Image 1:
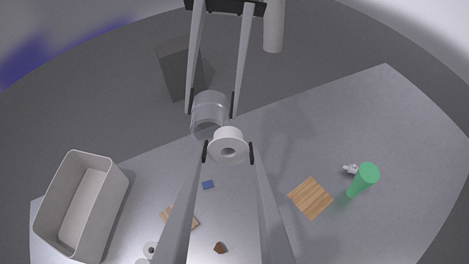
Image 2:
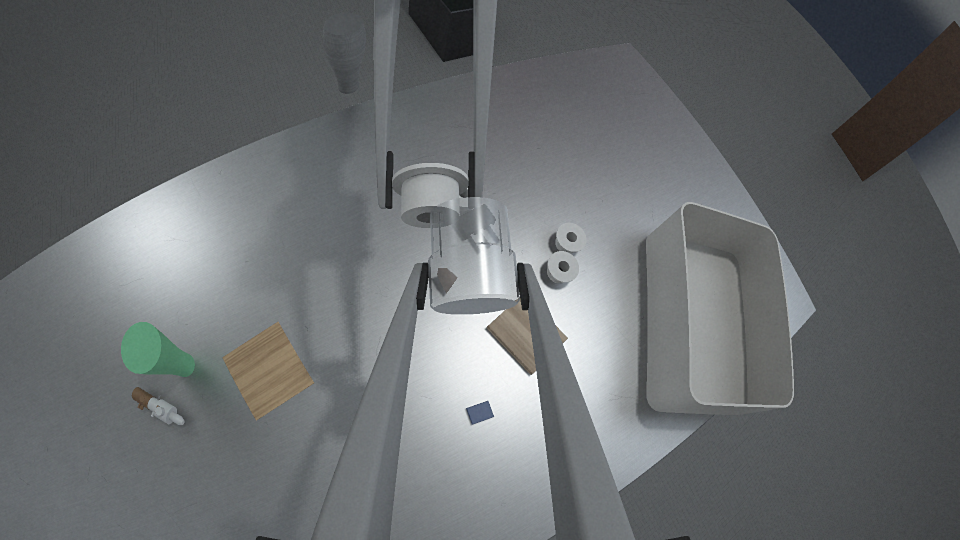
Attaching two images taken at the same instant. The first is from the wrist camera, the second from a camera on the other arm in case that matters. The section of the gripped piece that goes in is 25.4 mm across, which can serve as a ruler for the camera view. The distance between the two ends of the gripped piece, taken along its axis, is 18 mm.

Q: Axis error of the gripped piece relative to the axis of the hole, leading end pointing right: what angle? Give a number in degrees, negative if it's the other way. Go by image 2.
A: -1.4

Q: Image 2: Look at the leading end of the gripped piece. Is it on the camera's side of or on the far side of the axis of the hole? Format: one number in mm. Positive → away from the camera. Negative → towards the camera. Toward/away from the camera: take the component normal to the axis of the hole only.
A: 3.3

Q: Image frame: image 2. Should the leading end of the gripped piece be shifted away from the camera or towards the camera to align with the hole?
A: towards

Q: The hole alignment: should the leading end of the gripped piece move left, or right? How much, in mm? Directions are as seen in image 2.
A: right, 16.5 mm

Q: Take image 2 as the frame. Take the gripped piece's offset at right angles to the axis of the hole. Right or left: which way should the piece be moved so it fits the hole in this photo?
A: right
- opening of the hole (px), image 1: [208, 133]
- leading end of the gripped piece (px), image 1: [228, 136]
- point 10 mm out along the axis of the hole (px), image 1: [208, 142]
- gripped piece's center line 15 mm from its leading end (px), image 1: [228, 150]
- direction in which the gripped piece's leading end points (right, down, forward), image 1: [-0.02, -0.70, 0.72]
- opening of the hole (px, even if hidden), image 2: [468, 213]
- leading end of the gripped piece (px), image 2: [430, 217]
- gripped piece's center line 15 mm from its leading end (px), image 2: [430, 186]
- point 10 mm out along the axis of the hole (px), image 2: [467, 192]
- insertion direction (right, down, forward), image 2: [0.07, 0.96, -0.26]
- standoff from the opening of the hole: 0.5 mm
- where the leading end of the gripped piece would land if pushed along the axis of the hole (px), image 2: [430, 218]
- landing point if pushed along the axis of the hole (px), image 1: [228, 136]
